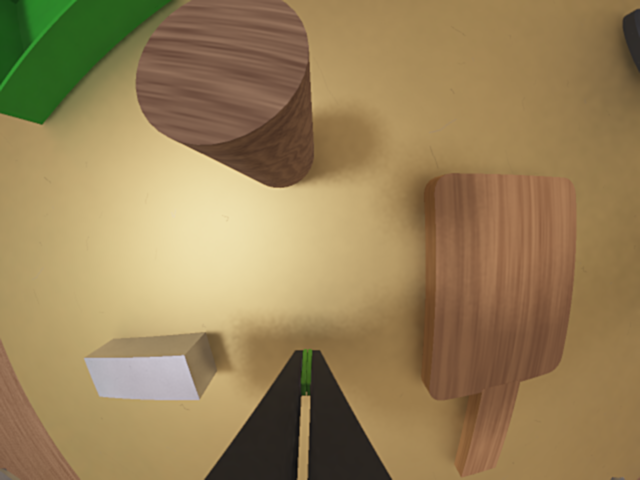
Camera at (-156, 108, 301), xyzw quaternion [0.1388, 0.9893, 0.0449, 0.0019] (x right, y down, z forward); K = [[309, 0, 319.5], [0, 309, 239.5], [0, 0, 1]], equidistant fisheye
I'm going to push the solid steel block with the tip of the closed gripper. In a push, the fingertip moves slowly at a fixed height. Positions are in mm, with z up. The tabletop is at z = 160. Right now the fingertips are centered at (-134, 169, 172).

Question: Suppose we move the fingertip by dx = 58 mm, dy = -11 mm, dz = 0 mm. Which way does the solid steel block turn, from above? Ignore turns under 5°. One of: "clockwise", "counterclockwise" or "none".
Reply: none

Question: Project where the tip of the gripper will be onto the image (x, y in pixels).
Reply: (188, 358)
